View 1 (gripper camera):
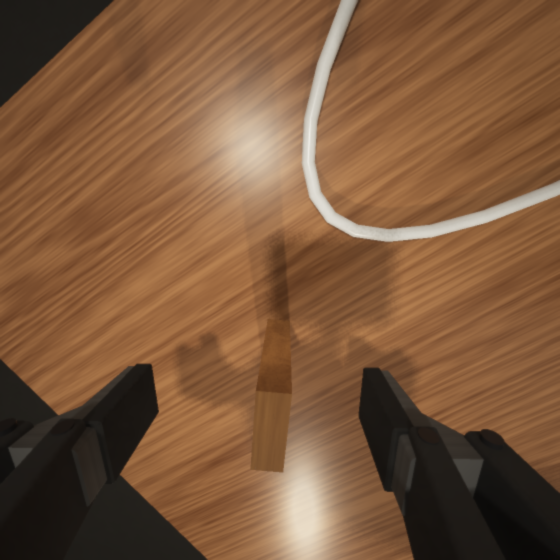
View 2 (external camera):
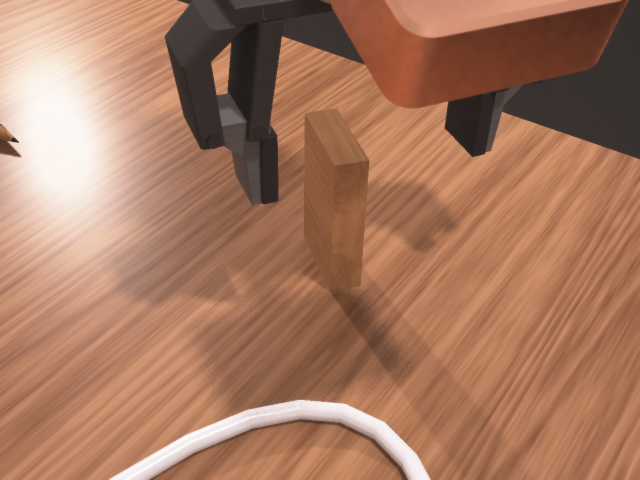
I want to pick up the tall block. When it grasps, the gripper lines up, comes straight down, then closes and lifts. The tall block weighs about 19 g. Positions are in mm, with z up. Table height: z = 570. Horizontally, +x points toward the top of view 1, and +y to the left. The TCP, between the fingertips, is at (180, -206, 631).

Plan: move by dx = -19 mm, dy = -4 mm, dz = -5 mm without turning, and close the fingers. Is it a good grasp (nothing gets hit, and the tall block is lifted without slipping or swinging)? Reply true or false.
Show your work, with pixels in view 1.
Open fingertips: (179, 419) and (363, 423)
Their height above the table: 56 mm
Way in: clear.
The fingers overlap it by 7 mm from their tips.
Width at the pads: 14 mm
Once gripped, the pads press on it head-on.
Weight: about 19 g
Center of mass: (273, 380), 1 mm horizontally from the middle of where it's gripped
The pads can hold that.
Answer: true

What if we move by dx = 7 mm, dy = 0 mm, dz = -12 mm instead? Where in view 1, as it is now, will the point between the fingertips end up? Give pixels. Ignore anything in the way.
(260, 355)

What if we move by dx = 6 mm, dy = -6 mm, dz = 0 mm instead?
(273, 377)

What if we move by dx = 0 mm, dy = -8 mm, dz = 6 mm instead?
(278, 402)
